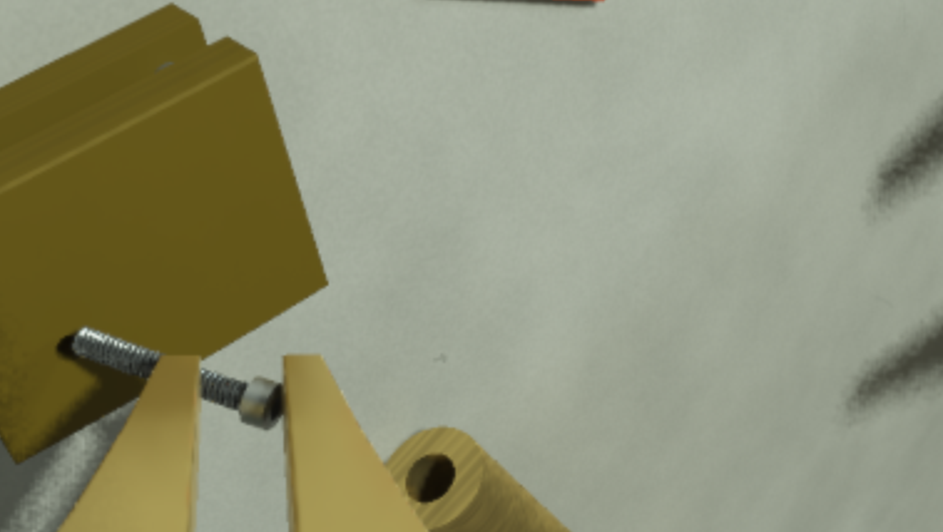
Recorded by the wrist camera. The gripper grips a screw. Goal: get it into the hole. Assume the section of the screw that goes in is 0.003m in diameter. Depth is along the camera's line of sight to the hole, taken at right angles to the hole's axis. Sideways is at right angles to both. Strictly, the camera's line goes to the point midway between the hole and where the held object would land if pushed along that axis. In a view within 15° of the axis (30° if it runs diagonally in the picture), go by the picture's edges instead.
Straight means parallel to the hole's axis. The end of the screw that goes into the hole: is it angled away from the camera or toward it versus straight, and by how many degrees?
Toward the camera, 19°
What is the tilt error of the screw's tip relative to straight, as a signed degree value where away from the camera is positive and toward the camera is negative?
-19°
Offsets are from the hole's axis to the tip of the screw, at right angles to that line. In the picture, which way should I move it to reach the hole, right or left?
left
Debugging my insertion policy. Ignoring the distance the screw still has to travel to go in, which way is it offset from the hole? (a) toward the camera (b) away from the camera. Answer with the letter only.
a
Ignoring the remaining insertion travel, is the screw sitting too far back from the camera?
No.
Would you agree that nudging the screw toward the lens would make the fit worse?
Yes
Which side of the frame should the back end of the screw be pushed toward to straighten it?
Left
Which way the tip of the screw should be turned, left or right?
It should be turned to the right.
